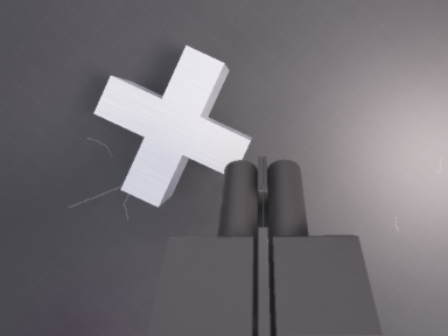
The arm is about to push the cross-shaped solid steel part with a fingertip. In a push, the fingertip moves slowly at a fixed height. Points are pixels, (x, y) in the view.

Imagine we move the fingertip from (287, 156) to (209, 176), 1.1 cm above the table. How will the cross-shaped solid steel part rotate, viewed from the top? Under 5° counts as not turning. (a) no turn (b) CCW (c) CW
c
